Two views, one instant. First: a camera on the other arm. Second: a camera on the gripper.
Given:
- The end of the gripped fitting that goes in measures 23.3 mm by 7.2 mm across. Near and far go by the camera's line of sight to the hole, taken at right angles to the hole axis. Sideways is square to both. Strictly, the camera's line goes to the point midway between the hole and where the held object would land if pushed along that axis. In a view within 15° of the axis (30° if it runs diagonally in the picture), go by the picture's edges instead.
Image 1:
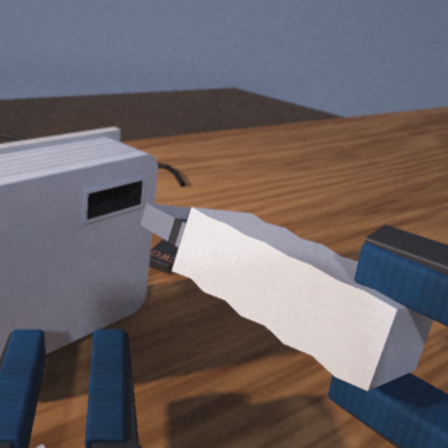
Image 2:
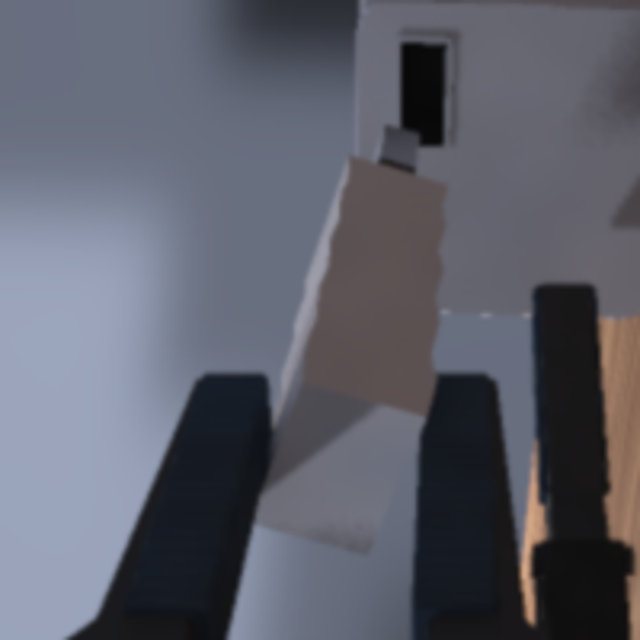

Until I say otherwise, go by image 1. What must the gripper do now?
Swing the gripped fitting's rear end 2° away from the camera, pivoting on its tip. Turn it 17° counterclockwise, as seen from its rear end. Shift the gripped fitting 4 mm down in the image and 6 mm away from the camera. Then slide it straight in.
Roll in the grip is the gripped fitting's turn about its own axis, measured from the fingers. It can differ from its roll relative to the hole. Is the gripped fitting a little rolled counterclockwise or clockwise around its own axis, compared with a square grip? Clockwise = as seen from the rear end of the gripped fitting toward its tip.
clockwise
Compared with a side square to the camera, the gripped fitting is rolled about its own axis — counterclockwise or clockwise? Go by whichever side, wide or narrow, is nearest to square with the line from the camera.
counterclockwise
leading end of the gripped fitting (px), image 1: (167, 215)
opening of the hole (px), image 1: (115, 199)
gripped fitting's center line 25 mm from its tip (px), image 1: (226, 246)
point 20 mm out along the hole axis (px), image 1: (151, 219)
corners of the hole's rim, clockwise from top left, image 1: (88, 193), (142, 180), (140, 204), (86, 220)
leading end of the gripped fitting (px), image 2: (385, 174)
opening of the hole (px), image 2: (422, 95)
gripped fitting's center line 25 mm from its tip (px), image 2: (373, 250)
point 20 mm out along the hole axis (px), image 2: (418, 138)
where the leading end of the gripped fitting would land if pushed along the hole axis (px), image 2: (395, 106)
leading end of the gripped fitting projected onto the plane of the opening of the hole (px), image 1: (110, 185)
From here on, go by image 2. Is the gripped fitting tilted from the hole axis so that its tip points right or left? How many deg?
1° right
